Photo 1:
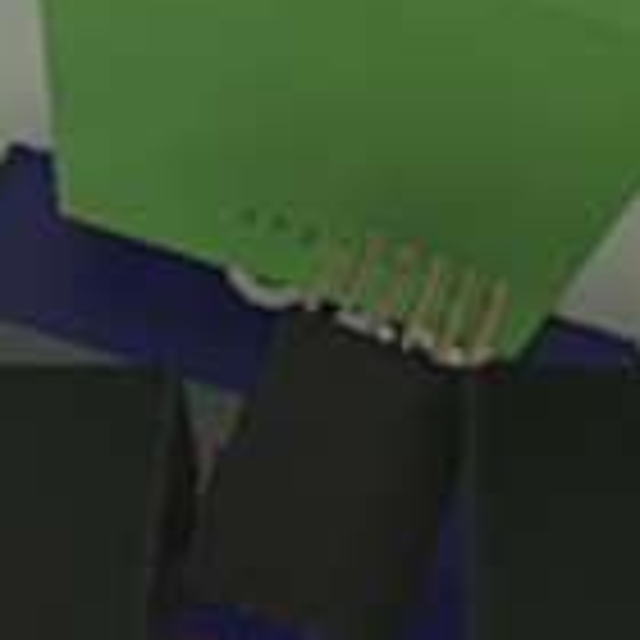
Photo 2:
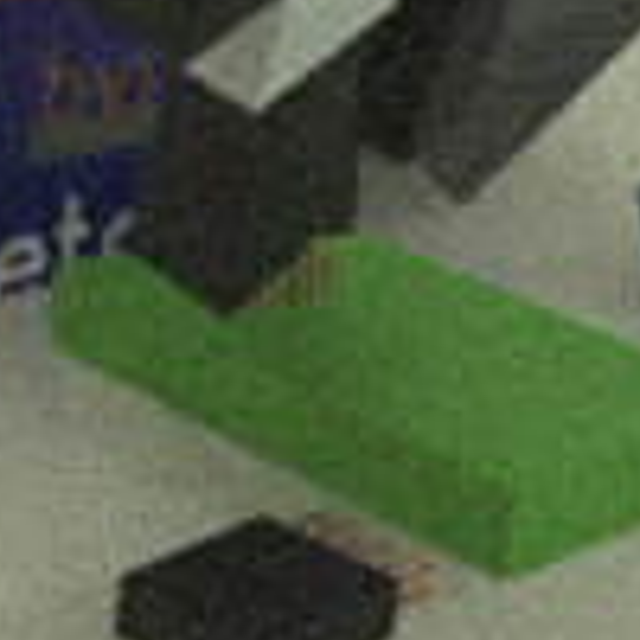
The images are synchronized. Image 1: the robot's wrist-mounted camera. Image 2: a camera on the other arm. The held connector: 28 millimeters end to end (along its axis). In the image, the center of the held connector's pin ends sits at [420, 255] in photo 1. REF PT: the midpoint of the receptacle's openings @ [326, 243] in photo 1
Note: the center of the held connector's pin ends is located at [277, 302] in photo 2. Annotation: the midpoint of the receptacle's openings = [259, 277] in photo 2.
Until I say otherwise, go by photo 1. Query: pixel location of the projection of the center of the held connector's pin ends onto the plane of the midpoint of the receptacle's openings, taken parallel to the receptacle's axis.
[427, 235]
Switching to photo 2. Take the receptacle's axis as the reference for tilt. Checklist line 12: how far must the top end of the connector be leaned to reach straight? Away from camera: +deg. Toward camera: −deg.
-7°
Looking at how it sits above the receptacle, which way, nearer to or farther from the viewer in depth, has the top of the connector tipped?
Away from the viewer
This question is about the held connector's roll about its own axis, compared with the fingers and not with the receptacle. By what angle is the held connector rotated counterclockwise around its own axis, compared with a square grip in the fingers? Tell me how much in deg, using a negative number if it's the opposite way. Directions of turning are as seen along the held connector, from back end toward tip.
-11
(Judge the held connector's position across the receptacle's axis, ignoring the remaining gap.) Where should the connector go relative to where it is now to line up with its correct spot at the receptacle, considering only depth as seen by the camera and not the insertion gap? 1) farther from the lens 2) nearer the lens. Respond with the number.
1
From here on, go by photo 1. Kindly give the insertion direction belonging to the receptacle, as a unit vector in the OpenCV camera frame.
[0.27, -0.87, 0.41]
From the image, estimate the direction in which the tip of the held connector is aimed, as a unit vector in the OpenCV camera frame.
[0.34, -0.89, 0.31]
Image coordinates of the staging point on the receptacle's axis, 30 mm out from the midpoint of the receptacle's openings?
[204, 613]
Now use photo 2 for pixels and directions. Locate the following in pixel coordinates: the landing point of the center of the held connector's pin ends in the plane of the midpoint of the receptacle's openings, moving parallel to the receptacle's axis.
[275, 317]
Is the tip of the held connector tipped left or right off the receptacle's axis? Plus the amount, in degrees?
2 degrees right
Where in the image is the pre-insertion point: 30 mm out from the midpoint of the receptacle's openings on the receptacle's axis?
[286, 26]
